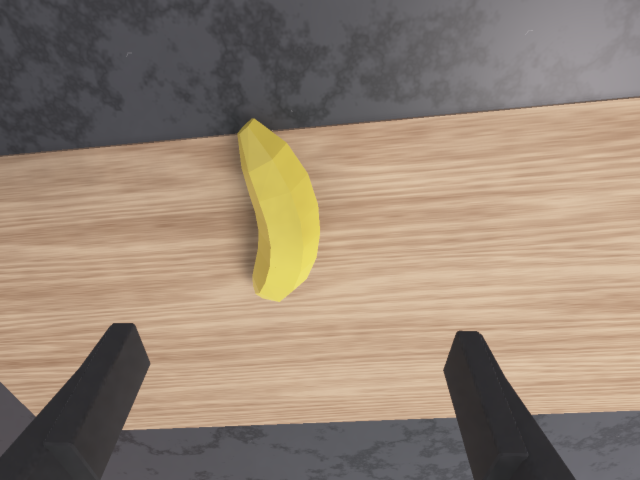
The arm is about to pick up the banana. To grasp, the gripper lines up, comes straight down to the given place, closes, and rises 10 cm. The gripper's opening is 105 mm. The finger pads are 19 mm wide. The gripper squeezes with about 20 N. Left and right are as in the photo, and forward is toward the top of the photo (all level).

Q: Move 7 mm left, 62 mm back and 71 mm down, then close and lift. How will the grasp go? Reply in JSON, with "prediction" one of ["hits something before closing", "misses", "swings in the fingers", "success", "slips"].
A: {"prediction": "misses"}
